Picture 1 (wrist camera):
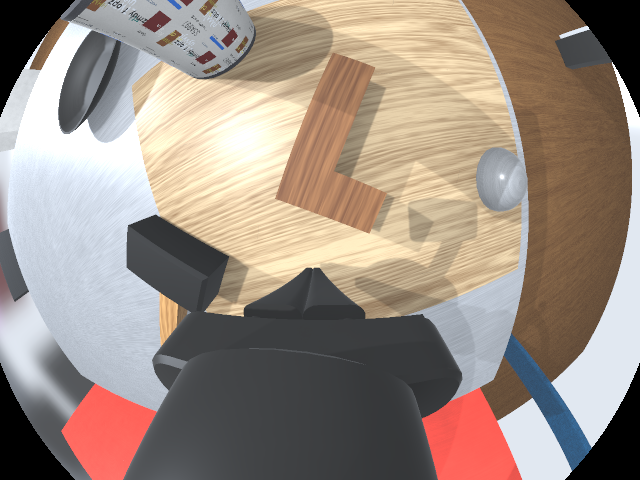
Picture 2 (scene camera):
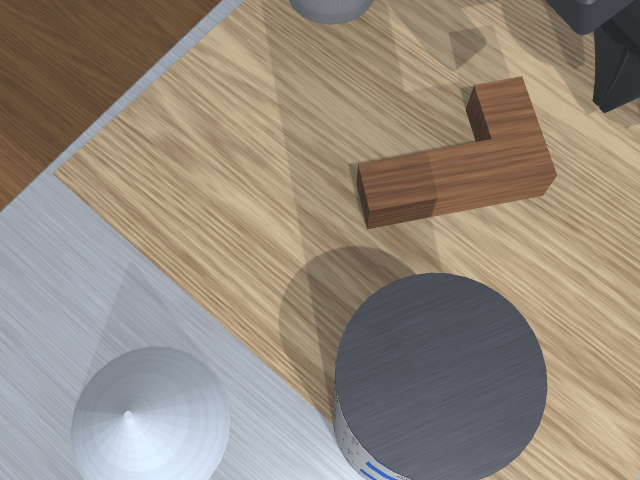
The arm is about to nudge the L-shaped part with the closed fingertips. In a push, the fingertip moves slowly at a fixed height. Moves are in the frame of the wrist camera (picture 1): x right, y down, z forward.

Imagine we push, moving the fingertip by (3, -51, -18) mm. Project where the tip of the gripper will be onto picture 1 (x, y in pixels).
(317, 189)

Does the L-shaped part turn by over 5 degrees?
No

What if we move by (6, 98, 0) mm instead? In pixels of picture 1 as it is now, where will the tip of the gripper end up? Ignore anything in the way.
(321, 390)

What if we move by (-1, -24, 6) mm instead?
(311, 236)

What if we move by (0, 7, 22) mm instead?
(314, 278)
